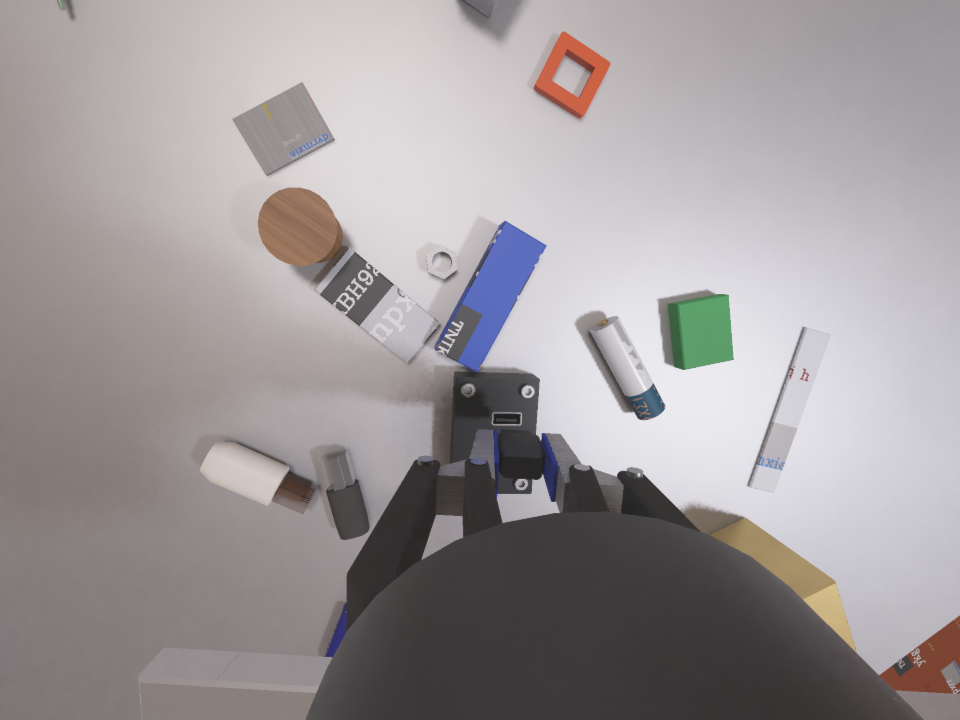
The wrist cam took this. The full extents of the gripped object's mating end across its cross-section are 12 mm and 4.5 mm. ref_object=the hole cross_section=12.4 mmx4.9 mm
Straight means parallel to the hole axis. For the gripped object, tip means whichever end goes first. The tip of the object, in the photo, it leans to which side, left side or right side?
right

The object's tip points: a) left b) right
b

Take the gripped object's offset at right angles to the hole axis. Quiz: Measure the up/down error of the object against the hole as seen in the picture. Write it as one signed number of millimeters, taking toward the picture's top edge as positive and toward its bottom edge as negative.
-1.1 mm

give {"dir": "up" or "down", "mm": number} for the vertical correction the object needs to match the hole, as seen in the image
{"dir": "up", "mm": 1.1}
